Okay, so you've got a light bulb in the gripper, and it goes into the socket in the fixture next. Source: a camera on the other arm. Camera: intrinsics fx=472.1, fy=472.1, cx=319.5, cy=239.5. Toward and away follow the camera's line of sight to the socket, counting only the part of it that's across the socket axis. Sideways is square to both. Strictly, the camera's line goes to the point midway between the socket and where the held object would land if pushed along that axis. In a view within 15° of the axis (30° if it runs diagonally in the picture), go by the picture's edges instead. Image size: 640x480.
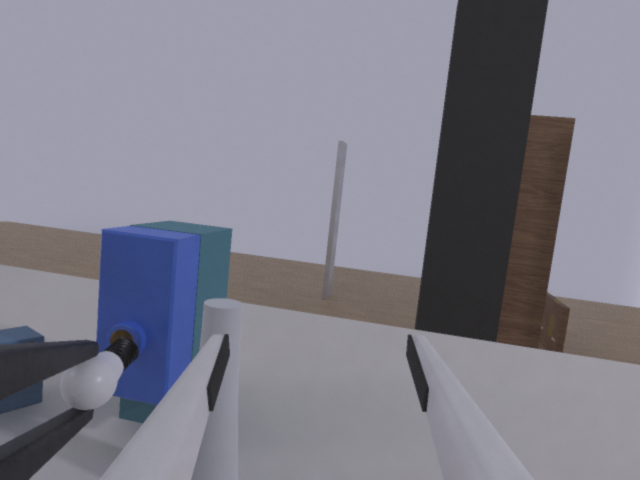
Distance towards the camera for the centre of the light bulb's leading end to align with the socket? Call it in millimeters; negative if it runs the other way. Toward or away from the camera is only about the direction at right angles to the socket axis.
-9.9

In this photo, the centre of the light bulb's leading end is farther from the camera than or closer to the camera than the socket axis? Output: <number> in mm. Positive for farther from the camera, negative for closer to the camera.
-9.9
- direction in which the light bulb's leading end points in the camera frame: [0.21, -0.31, 0.93]
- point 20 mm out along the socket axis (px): (97, 355)
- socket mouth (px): (122, 342)

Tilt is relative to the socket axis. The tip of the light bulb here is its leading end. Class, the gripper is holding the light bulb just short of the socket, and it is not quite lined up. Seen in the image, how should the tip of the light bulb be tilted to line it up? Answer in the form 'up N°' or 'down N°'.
down 11°

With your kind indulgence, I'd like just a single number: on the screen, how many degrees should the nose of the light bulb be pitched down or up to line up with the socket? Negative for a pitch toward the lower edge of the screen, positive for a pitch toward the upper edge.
-11°
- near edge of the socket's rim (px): (132, 337)

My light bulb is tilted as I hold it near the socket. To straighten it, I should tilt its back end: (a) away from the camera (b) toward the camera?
b

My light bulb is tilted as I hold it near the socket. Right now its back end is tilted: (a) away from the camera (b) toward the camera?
a
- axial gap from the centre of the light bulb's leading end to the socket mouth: 11.3 mm
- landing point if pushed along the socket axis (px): (140, 341)
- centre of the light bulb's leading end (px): (127, 348)
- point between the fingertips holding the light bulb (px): (90, 379)
